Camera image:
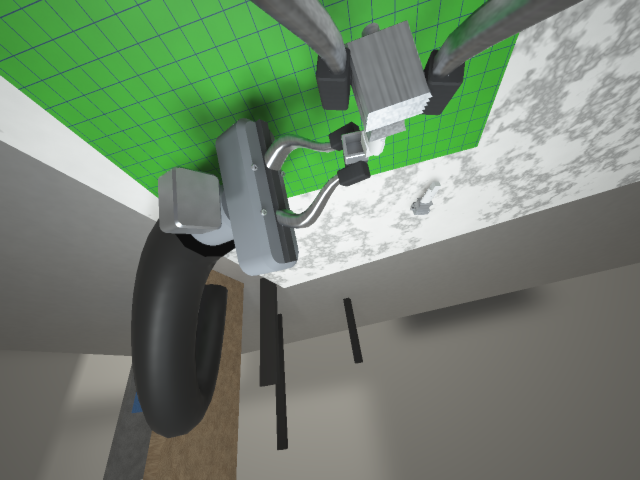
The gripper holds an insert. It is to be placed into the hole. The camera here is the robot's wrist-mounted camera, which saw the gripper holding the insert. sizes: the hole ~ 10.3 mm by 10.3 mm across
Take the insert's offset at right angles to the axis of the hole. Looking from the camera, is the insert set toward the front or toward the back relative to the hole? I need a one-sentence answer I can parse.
It is set toward the front.
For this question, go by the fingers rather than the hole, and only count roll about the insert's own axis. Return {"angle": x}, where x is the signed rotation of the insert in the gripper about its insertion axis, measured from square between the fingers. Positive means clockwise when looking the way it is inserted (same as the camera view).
{"angle": -23}
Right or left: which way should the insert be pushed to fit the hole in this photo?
It should be pushed to the left.
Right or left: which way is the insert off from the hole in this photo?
It's off to the right.
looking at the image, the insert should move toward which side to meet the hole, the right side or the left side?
the left side
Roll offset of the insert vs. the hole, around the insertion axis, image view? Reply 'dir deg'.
ccw 7
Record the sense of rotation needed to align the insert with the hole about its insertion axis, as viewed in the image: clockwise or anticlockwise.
clockwise
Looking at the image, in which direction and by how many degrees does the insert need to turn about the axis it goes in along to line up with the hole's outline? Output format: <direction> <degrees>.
clockwise 7
